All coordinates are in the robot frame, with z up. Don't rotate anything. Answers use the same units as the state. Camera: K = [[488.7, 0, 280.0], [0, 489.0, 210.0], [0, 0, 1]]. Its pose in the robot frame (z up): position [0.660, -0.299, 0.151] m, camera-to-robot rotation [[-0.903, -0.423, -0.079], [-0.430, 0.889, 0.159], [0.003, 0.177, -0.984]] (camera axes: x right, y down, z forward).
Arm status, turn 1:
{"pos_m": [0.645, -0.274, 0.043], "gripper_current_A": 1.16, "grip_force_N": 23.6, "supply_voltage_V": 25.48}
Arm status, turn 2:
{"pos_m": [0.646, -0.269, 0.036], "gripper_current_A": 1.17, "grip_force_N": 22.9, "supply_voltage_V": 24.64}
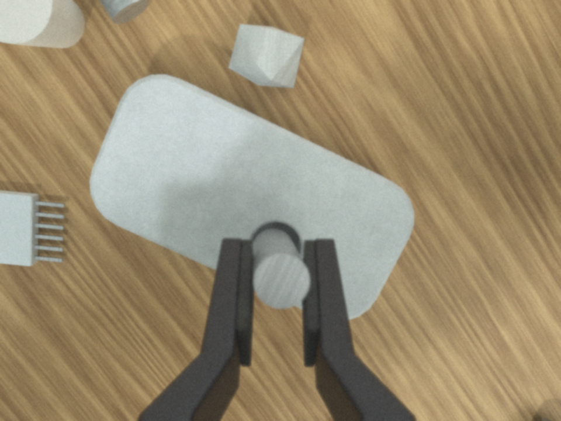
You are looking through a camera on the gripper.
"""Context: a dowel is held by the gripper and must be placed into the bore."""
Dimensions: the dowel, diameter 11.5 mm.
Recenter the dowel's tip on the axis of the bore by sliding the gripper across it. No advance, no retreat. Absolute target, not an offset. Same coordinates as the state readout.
[0.645, -0.270, 0.036]

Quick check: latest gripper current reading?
1.17 A

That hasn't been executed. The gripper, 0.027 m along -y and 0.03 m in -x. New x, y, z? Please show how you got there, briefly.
Now at [0.646, -0.269, 0.036]
Move by [-0.030, -0.027, 0.000]
x: 0.646 - 0.030 = 0.616
y: -0.269 - 0.027 = -0.296
z: 0.036 + 0.000 = 0.036
Answer: [0.616, -0.296, 0.036]
